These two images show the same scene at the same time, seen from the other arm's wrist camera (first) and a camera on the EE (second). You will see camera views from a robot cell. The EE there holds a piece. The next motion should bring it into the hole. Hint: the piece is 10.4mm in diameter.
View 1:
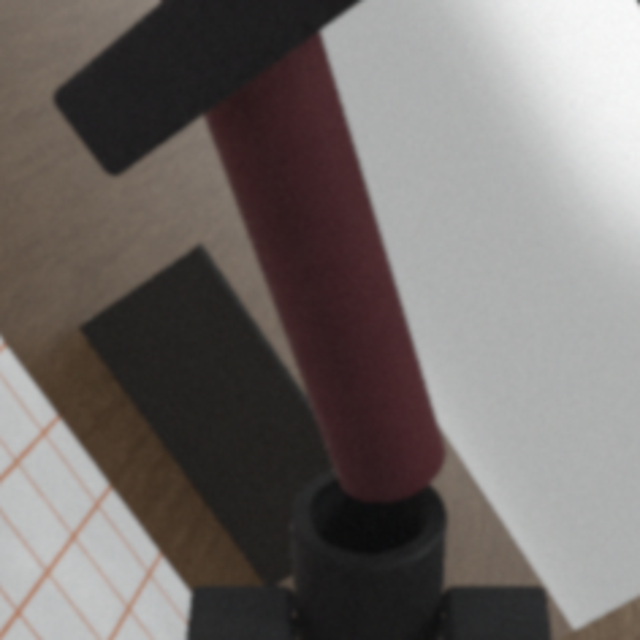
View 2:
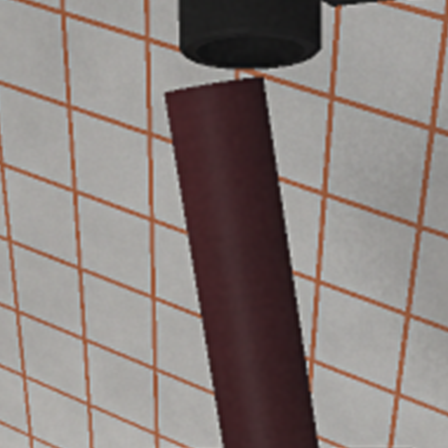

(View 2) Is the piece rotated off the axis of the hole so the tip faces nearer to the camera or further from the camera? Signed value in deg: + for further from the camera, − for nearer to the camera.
-12
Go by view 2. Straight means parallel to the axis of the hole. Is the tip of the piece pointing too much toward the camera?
Yes
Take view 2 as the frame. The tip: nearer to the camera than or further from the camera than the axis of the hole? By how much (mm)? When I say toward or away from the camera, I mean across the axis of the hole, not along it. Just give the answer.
nearer, 0.2 mm
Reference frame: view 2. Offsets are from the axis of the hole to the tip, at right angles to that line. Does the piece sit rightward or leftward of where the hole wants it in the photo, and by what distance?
Leftward, 3.9 mm
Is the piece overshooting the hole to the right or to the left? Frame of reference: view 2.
left
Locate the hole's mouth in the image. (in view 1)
[368, 512]
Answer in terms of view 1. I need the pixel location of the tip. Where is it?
[391, 462]
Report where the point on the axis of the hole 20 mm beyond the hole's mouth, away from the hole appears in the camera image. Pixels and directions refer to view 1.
[368, 338]
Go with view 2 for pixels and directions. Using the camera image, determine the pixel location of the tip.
[213, 84]
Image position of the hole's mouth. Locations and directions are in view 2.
[250, 52]
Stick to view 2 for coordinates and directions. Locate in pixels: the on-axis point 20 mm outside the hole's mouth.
[253, 247]
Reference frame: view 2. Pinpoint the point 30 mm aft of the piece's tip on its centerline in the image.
[258, 369]
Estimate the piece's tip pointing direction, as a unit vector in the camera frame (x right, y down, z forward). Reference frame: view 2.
[-0.16, -0.96, -0.24]
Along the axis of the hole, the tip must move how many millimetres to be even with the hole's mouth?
3.3 mm
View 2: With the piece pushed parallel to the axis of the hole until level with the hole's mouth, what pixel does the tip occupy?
[213, 52]
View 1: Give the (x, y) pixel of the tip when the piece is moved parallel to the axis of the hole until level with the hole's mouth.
[391, 489]
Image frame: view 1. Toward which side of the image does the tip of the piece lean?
Right
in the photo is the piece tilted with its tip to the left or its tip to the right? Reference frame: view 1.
right
